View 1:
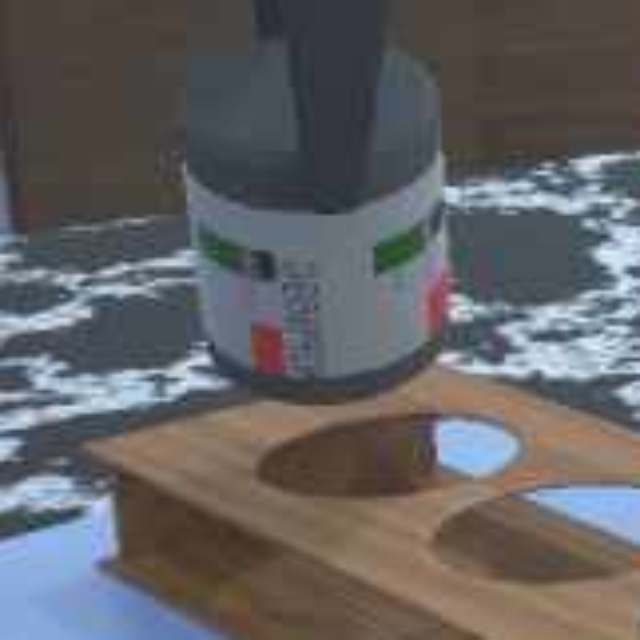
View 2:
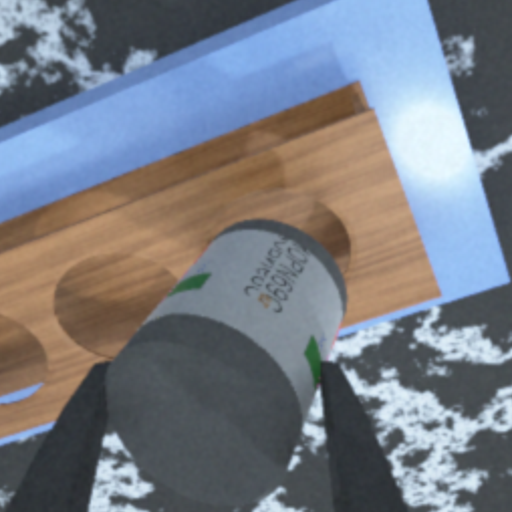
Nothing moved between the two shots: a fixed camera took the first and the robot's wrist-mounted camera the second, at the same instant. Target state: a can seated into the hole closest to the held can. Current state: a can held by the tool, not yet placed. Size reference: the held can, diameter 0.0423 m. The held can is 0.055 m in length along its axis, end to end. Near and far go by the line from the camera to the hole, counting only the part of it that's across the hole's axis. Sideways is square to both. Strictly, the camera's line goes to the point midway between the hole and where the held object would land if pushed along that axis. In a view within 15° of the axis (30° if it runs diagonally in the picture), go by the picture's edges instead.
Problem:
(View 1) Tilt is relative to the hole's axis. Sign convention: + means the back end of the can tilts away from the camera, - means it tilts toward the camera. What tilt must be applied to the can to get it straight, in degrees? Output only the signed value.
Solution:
+22

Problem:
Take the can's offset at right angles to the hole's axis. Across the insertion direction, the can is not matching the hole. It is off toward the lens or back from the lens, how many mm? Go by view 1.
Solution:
Toward the lens, 3.1 mm.

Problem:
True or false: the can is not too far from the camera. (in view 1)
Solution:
True

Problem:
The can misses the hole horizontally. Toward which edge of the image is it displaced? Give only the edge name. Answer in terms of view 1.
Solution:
left
